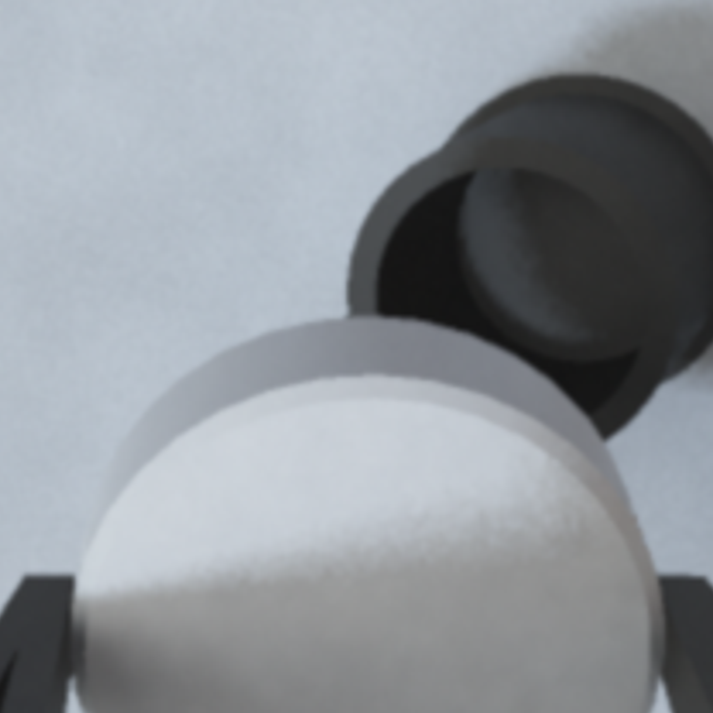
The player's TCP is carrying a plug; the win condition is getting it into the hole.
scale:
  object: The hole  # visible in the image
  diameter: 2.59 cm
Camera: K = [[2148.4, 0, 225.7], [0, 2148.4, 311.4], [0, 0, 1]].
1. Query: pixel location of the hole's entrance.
(507, 303)

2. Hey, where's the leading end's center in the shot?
(348, 446)

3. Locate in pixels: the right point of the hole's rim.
(645, 315)

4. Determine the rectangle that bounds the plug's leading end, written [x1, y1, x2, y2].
[211, 317, 486, 569]

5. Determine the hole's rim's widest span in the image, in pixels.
277 px

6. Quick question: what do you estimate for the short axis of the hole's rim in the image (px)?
261 px

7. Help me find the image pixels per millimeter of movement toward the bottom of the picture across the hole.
10.4

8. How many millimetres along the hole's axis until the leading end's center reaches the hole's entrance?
48.3 mm

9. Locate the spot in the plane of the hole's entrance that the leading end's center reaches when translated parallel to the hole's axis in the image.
(507, 304)

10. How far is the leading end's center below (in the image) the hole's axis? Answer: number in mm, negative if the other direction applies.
+0.1

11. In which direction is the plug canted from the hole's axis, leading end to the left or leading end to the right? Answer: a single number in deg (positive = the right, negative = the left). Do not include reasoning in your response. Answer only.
-20

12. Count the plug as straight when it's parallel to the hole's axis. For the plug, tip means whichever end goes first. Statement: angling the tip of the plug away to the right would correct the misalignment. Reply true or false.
true

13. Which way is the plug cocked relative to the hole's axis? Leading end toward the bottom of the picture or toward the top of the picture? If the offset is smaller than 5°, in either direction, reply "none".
Up

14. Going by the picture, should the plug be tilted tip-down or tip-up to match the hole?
tip-down

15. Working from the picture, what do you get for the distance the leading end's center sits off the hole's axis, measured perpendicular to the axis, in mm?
0.1 mm
